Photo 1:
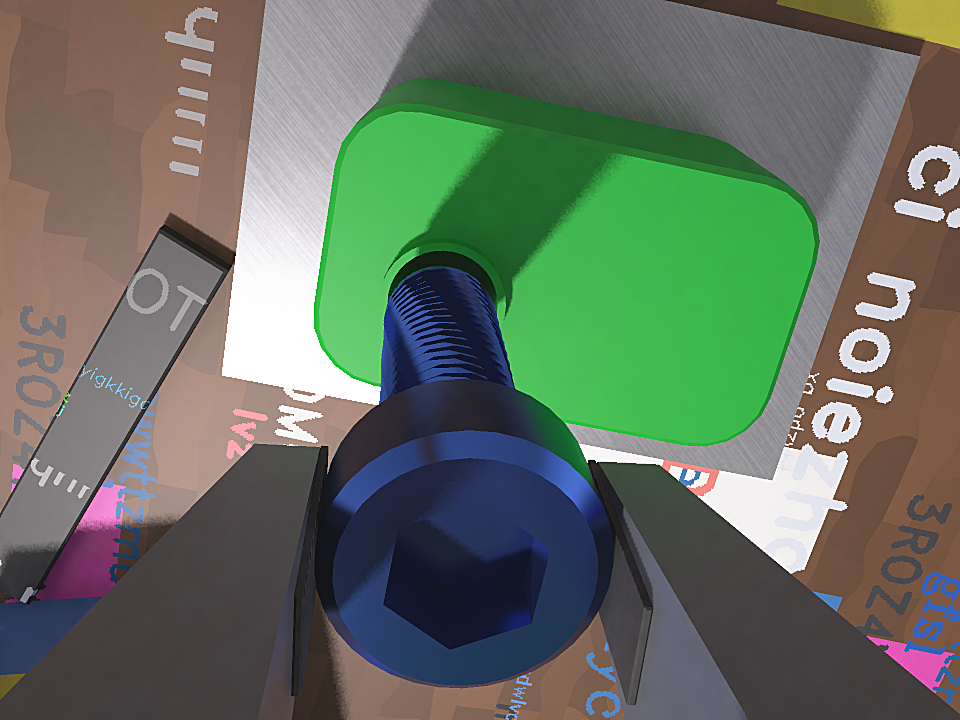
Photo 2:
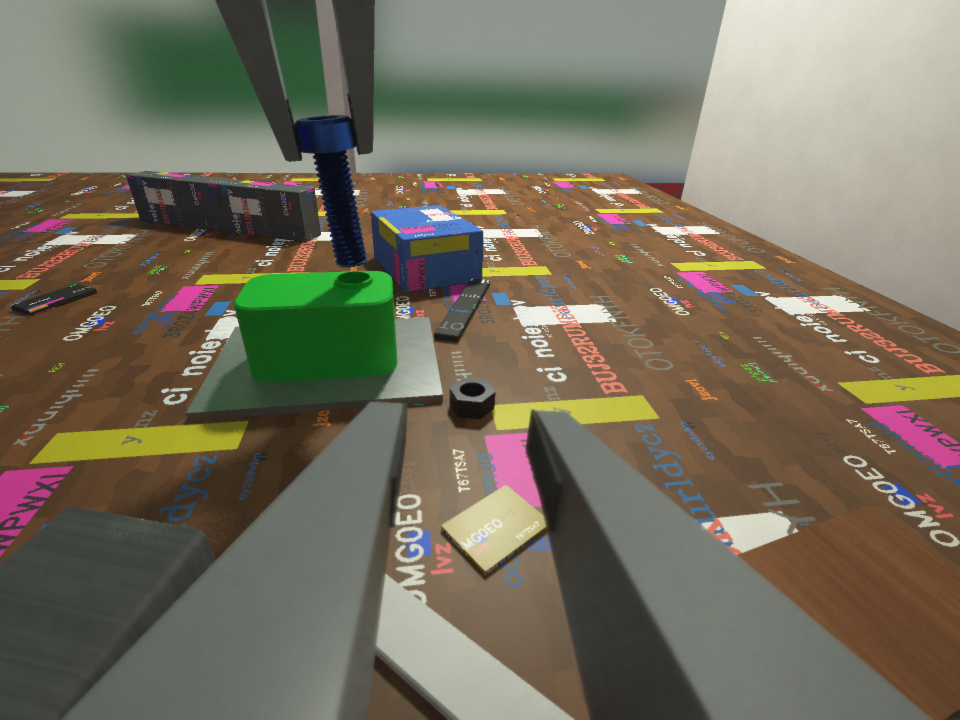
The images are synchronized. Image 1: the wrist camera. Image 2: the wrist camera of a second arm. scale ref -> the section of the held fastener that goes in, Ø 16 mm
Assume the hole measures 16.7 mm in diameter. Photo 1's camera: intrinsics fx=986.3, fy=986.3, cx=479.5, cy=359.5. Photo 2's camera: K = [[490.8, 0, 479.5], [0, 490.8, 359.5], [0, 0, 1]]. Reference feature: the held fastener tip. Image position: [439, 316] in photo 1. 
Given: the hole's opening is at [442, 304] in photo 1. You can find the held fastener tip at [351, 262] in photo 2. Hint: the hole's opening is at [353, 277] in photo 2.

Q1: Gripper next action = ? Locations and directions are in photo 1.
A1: Swing the held fastener's tail end 4.9° to the left, pivoting on its tip. Move the held fastener 0.0008 m away from the viewer. Then push it straight in.
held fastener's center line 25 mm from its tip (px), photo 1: [446, 383]
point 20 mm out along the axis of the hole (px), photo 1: [435, 350]
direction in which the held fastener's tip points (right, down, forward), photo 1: [-0.07, -0.36, 0.93]
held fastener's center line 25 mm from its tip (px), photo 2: [341, 212]
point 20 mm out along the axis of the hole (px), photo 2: [349, 239]
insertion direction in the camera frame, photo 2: [-0.03, 0.86, 0.51]
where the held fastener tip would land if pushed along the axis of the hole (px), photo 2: [353, 277]
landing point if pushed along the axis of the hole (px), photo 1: [442, 298]
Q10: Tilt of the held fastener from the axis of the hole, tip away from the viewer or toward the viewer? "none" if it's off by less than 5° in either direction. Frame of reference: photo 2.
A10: none
